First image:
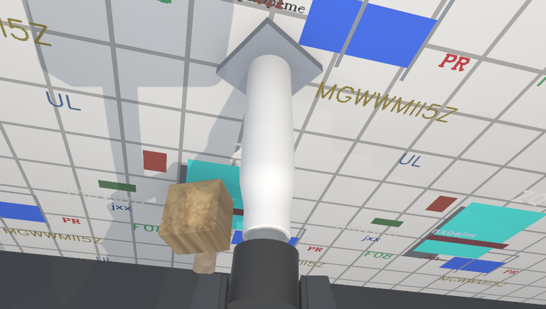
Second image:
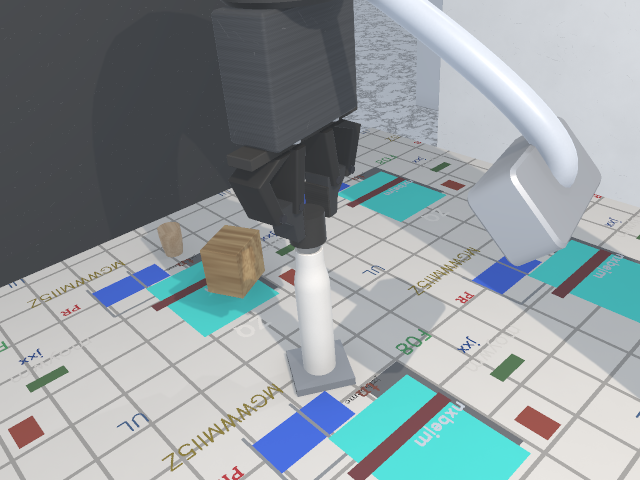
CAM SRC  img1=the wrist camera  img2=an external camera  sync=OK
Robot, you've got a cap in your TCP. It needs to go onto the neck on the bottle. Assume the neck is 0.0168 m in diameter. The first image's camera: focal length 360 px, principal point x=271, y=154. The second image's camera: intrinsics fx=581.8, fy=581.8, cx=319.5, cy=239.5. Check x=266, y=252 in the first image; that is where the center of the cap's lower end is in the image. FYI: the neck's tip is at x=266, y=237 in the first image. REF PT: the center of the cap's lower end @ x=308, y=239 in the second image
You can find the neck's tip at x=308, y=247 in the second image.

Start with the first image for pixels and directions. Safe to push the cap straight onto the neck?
No. Tilt the cap's tail end 3 degrees to the right and 2 degrees nearer to the camera, pivoting on its leading end. Then push it straight on.
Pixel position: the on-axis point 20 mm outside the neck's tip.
x=265, y=297
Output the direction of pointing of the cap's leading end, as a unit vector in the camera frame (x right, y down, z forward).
[0.05, -0.78, 0.62]
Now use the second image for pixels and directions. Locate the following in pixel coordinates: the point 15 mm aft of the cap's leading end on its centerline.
x=305, y=216
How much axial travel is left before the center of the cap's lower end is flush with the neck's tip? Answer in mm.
5.4 mm
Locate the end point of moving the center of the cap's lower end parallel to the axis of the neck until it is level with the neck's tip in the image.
x=308, y=247
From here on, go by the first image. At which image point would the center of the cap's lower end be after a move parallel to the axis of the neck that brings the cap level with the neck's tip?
x=266, y=237
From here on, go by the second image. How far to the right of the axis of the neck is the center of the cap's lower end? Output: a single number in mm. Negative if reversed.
0.0
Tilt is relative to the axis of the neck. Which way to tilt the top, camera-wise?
Toward the camera.
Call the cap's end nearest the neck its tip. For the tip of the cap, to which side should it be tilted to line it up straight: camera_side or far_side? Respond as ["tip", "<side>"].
["tip", "far_side"]
